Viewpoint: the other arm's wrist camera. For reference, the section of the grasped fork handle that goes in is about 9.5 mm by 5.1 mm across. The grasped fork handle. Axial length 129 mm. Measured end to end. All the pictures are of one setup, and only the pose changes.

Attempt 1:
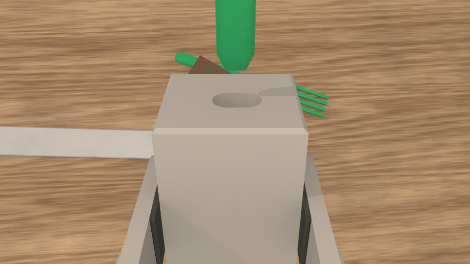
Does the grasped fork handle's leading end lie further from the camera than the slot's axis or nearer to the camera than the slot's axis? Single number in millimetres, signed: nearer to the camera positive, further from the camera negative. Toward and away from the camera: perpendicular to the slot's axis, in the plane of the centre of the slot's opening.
-1.6
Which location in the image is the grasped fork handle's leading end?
(235,68)
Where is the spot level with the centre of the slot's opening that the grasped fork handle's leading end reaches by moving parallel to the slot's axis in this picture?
(235,97)

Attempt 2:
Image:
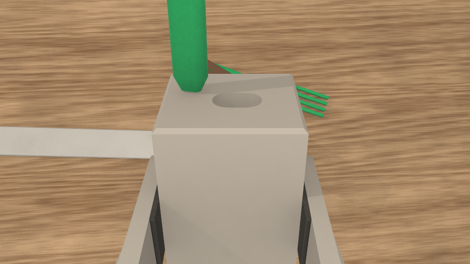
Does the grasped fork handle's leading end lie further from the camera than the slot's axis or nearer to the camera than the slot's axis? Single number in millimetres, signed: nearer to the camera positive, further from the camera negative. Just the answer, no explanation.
-6.0
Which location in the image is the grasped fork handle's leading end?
(191,89)
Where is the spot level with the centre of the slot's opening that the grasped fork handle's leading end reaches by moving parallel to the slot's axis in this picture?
(191,91)

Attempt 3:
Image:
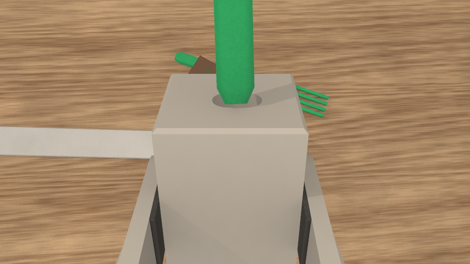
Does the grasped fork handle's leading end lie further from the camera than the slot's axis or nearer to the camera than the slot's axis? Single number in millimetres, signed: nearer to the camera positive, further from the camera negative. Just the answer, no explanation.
3.5
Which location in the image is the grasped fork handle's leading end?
(236,103)
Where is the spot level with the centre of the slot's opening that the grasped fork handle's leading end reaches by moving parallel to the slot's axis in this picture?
(236,106)

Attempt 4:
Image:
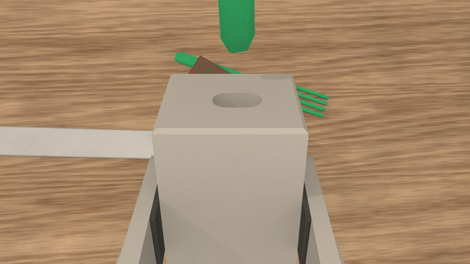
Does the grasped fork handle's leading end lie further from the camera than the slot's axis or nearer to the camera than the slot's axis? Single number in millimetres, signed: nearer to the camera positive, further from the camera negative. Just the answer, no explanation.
-12.9
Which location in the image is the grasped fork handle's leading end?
(238,49)
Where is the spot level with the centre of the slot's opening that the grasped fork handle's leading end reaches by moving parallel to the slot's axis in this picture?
(238,79)

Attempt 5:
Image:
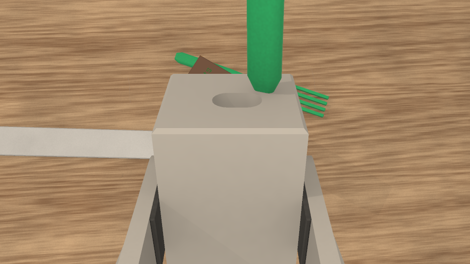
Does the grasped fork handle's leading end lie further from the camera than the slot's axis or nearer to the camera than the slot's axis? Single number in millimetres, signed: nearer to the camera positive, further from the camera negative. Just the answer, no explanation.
-5.8
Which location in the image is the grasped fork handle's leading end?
(264,89)
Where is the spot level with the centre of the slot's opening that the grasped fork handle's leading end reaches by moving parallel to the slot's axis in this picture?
(264,90)

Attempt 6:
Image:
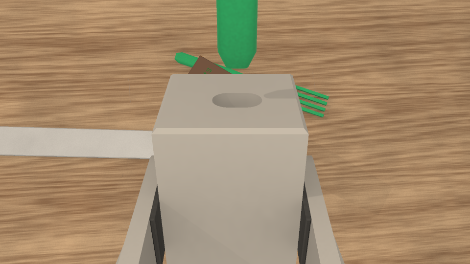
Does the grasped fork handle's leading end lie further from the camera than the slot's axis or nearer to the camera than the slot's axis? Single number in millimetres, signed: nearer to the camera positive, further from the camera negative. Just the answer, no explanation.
0.0
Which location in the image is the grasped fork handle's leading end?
(237,66)
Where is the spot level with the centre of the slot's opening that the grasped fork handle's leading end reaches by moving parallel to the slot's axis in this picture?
(237,99)

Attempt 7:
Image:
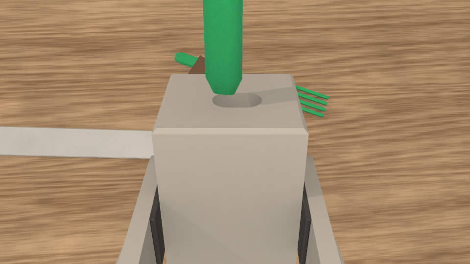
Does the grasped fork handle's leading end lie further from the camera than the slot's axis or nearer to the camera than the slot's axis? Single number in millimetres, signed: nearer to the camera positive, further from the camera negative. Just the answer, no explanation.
1.5
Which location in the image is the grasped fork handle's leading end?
(223,92)
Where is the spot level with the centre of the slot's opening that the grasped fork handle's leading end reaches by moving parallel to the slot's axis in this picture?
(224,102)

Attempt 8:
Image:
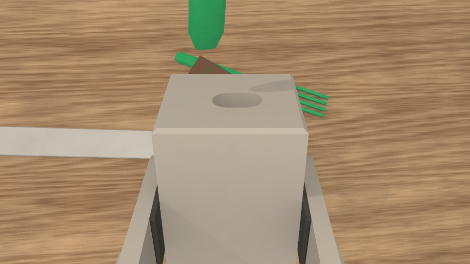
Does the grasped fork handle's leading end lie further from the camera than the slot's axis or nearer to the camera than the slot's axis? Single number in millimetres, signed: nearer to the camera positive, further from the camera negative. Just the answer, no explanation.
-4.2
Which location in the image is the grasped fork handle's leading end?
(205,47)
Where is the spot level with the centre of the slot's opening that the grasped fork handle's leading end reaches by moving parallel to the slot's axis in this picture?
(207,93)
